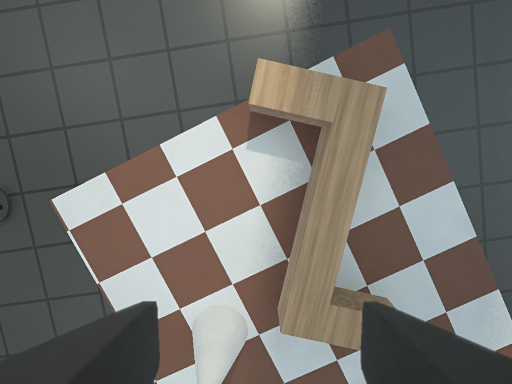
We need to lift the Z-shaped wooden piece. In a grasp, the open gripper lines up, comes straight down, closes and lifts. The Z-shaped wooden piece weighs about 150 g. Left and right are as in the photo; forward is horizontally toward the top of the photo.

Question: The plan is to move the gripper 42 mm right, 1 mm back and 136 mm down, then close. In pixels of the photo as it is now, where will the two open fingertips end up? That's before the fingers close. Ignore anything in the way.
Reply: [282, 221] and [358, 221]

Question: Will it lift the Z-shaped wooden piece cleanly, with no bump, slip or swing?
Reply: Yes
